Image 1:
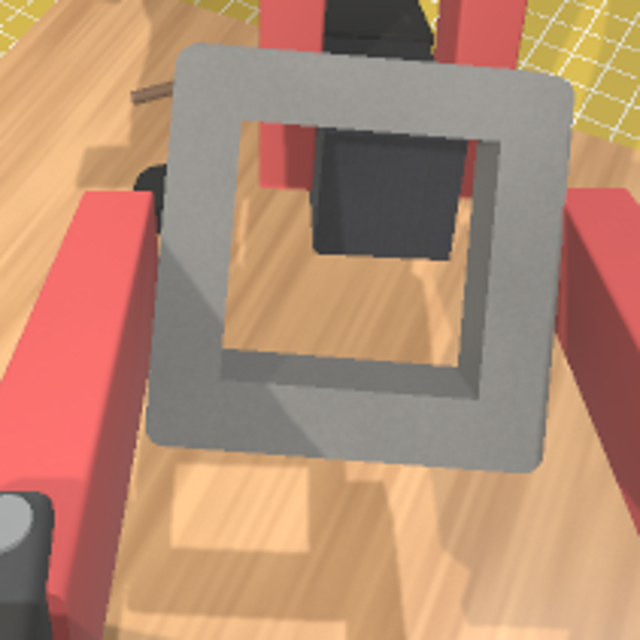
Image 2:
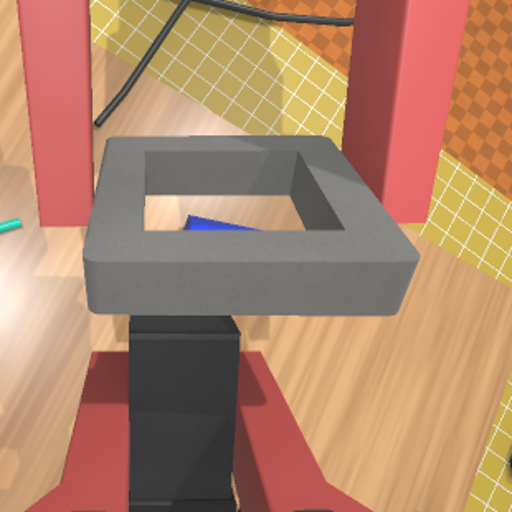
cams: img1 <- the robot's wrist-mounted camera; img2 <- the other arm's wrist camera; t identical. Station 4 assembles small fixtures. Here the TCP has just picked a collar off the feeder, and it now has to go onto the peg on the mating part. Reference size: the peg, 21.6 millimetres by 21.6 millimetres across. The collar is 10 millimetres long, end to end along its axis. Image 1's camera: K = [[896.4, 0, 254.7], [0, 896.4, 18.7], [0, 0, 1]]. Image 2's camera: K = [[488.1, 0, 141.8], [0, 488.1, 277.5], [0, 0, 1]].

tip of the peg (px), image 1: (388, 199)
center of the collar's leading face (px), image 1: (349, 239)
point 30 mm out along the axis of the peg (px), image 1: (418, 333)
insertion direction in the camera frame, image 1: [0.02, -0.36, 0.93]
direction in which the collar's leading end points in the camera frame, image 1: [-0.02, -0.01, 1.00]
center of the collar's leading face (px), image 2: (225, 233)
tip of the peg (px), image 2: (180, 314)
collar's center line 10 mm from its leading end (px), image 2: (230, 186)
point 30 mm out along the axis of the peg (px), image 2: (183, 170)
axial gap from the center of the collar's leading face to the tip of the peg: 1.8 cm
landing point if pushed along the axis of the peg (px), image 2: (221, 322)
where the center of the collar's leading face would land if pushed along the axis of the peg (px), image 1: (340, 167)
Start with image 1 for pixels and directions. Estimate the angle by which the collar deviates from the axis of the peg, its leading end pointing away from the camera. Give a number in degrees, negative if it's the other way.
20
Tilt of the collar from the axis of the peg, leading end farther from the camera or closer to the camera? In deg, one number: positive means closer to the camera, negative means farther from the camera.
-20
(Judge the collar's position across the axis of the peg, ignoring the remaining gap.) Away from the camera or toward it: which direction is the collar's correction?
Away from the camera.
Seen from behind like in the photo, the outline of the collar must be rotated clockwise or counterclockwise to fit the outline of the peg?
counterclockwise
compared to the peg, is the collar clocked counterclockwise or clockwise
clockwise
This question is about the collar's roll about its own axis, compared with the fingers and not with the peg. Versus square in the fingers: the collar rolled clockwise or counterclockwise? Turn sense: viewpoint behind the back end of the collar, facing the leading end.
clockwise
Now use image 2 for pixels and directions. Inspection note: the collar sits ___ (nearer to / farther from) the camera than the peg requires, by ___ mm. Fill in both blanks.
Nearer to, 4 mm
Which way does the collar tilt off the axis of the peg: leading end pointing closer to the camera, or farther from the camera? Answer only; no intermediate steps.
farther
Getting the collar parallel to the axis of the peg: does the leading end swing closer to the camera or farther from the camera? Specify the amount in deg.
closer, 21°
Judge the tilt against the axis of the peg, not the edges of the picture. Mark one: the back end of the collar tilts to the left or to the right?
right
